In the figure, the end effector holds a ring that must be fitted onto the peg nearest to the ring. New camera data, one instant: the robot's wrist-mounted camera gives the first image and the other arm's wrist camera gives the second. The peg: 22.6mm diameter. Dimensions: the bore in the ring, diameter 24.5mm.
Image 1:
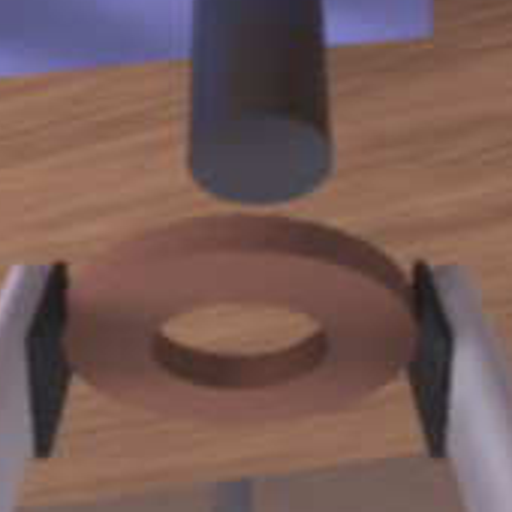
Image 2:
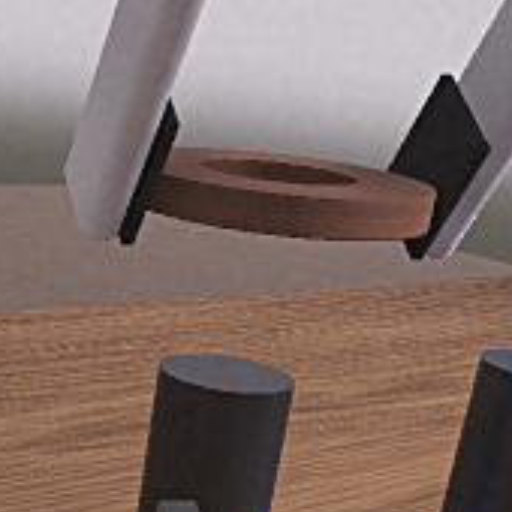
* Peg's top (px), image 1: (259, 162)
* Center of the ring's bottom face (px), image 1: (239, 312)
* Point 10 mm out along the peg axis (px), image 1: (260, 215)
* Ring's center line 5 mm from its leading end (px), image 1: (240, 344)
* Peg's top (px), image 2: (227, 372)
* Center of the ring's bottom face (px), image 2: (271, 209)
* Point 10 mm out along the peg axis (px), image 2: (237, 312)
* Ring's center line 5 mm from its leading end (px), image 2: (277, 176)
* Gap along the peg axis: 0.026 m
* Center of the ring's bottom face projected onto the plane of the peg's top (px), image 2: (242, 372)
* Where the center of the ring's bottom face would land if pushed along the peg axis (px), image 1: (239, 163)

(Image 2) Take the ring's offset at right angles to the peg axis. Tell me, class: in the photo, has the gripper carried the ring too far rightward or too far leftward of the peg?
It has carried it too far rightward.

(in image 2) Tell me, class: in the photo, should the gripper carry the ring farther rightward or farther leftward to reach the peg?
It should carry it farther leftward.

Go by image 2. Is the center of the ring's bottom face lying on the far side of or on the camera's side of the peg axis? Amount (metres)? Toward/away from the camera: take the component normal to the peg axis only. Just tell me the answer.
Far side, 0.002 m

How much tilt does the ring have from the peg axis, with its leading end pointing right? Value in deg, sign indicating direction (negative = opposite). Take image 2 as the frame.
1

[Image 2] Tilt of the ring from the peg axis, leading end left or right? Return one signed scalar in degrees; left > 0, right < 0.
-1

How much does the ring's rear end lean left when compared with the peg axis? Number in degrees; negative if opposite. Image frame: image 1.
-1
